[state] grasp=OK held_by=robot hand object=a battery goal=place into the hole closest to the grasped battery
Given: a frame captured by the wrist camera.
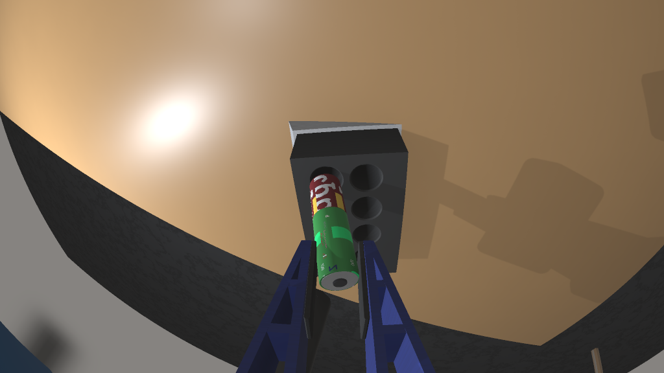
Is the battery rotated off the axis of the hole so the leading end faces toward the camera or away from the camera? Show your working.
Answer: If it were straight, the battery would be seen about 35° from end-on
It's seen about 41° from end-on
Its back end leans 41 - 35 = 6° away from the camera, so its leading end points toward the camera
So: Toward

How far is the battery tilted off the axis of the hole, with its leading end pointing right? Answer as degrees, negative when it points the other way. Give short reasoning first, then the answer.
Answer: Leading end at (324, 185)
50 mm back along its center line: (335, 254)
If it were straight, that would be at (320, 248)
The difference has a component of 15.3 px right
At about 2.16 px/mm, that's 15.3 / 2.16 = 7.1 mm
Its back end leans asin(7.1 / 50) = 8° that way, so its leading end points left
So: -8

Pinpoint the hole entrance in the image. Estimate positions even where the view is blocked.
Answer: (326, 180)

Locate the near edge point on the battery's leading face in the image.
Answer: (325, 173)

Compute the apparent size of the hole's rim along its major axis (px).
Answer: 31 px

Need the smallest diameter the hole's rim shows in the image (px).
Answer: 26 px

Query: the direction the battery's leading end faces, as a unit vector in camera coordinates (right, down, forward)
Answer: [-0.12, -0.65, 0.75]

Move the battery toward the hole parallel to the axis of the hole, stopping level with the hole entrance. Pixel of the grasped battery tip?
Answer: (325, 181)
